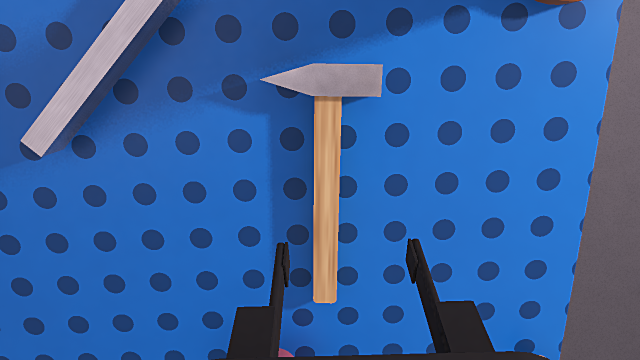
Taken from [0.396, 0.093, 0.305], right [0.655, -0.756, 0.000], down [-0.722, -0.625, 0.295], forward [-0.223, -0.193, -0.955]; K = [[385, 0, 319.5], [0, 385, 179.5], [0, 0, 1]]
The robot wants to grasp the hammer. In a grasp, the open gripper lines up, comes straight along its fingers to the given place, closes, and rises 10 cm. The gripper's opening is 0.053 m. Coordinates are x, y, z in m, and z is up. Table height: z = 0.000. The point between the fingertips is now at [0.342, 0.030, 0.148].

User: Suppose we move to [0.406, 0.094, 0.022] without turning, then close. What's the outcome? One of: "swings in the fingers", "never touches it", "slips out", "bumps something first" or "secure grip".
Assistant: never touches it

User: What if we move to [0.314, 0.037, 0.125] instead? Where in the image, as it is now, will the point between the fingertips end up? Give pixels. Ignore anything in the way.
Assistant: [298, 259]

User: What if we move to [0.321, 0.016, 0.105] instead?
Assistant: [335, 254]
